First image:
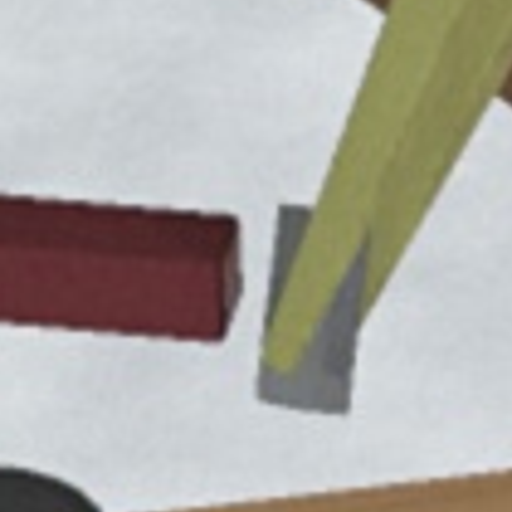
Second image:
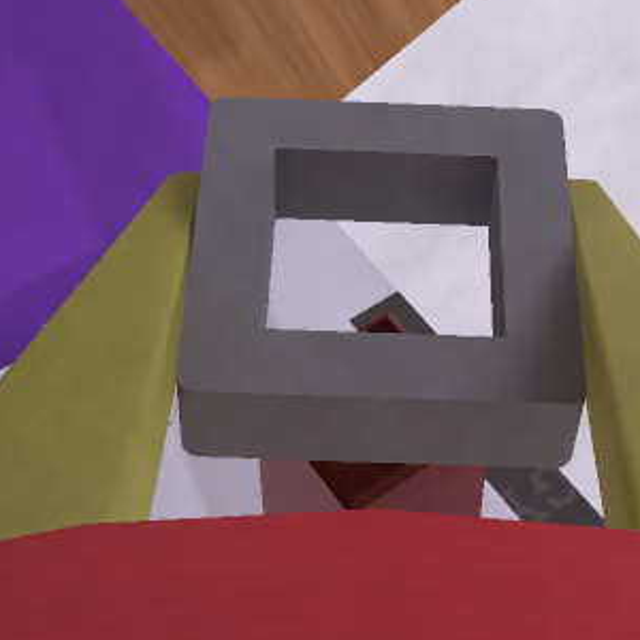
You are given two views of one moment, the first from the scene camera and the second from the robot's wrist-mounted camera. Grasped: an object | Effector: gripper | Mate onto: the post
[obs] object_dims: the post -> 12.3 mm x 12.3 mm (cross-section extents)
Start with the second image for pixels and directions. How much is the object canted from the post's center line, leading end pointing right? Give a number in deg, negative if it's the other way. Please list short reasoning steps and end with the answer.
Leading end at (380, 307)
10 mm back along its center line: (386, 213)
If it were straight, that would be at (381, 217)
The difference has a component of 4.6 px right
At about 15.25 px/mm, that's 4.6 / 15.25 = 0.3 mm
Its tail end leans asin(0.3 / 10) = 2° that way, so its leading end points left
So: -2

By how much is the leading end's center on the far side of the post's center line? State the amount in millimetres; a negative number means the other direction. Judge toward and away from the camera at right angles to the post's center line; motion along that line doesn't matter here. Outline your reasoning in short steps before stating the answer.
The second image: leading end at (380, 307), post at (371, 403)
The first image: leading end at (285, 308), post at (233, 279)
Let g be the gap along the axis, d the offset away from the second image's camera, and s the offset to the right in the second image
s ≈ 0.5 mm
In the second image it looks 6.6 mm out along the axis: 0.54 g + 0.84 d = 6.6
In the first image it looks 7.0 mm out along the axis: 0.98 g - 0.01 d - 0.19 s = 7.0
Solving: g = 7.3 mm, d = 3.2 mm
So: 3.2

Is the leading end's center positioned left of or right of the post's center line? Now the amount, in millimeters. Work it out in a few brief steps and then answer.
Leading end at (380, 307), post at (371, 403)
Gap along the axis ≈ 7.3 mm
Pushed straight on, it lands at (379, 366)
Its miss has a component of 7.4 px right
Scale that way ≈ 13.78 px/mm
Offset = 7.4 / 13.78 = 0.5 mm
So: right, 0.5 mm
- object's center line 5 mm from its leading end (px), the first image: (323, 312)
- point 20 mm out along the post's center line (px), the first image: (384, 293)
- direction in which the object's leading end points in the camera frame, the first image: [-0.98, -0.13, 0.12]
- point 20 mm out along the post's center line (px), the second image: (373, 228)
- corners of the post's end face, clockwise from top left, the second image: (266, 388), (387, 316), (476, 417), (353, 497)
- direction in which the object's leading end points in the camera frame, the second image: [-0.05, 0.71, 0.70]
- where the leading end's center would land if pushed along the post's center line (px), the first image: (230, 303)
